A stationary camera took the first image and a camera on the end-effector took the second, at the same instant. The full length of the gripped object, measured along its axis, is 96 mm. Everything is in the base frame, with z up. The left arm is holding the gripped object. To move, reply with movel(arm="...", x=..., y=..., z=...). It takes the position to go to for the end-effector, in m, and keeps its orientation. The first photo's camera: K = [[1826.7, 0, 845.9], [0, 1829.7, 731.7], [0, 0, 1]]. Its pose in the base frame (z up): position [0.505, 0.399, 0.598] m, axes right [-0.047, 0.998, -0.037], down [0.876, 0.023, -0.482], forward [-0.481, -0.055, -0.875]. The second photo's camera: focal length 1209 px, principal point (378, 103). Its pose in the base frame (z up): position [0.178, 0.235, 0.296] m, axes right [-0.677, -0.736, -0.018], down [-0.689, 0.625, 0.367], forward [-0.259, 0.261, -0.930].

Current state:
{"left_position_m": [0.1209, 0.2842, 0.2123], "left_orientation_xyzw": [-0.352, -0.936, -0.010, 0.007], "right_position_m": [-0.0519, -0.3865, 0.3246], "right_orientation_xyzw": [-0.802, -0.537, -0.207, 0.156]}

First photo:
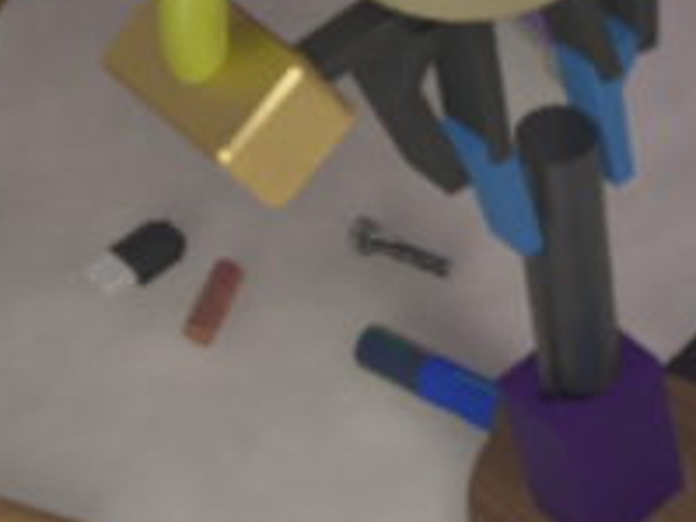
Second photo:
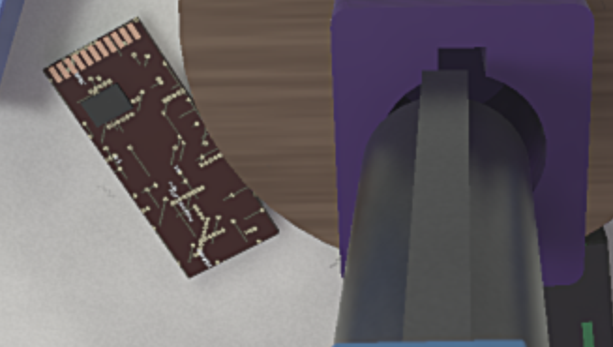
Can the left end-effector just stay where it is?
movel(arm="left", x=0.1209, y=0.2842, z=0.2123)

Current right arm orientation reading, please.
[-0.802, -0.537, -0.207, 0.156]
